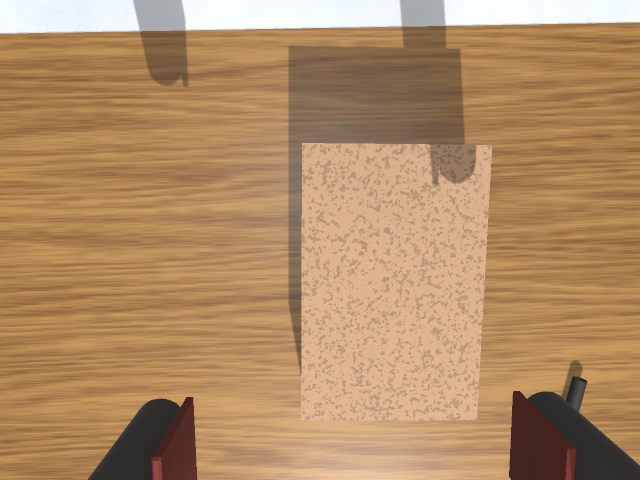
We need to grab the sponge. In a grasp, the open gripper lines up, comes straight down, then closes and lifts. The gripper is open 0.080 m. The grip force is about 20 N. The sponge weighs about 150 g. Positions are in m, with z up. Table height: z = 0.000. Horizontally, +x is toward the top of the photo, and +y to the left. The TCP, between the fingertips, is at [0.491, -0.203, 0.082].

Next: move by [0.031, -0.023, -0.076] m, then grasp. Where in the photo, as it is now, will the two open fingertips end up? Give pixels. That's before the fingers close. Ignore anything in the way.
[295, 264] and [490, 261]

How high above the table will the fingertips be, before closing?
0.006 m

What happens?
It's held firmly, and lifts cleanly.
